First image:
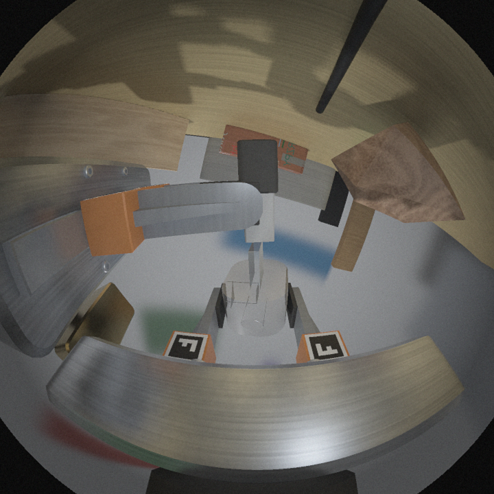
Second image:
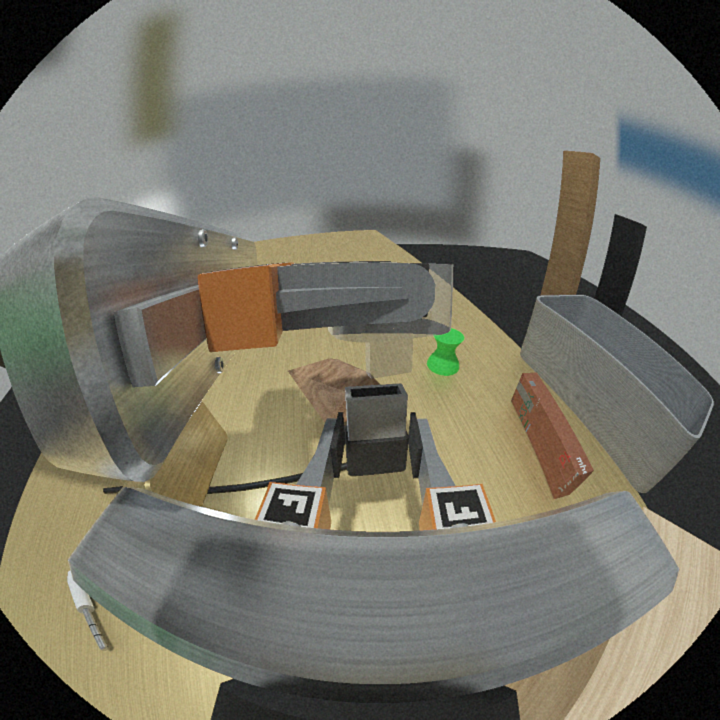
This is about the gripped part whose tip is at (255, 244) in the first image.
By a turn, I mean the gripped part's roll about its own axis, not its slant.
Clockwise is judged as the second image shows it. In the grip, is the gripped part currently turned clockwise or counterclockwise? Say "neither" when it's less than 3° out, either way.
Counterclockwise
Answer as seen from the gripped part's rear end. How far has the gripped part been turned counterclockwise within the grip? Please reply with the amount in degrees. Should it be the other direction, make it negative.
7.6
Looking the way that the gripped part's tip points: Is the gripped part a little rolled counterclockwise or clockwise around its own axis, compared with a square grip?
Counterclockwise
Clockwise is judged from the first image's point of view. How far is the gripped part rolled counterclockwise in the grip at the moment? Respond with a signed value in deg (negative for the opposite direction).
-7.6
